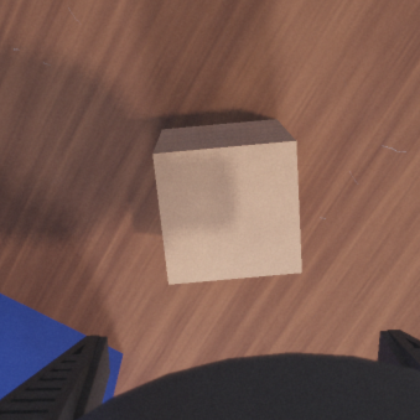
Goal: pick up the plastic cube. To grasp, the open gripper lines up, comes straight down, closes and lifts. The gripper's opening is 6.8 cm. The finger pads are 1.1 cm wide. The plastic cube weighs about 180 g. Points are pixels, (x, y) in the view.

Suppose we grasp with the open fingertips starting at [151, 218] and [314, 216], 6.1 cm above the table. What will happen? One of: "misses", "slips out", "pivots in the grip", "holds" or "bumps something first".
misses
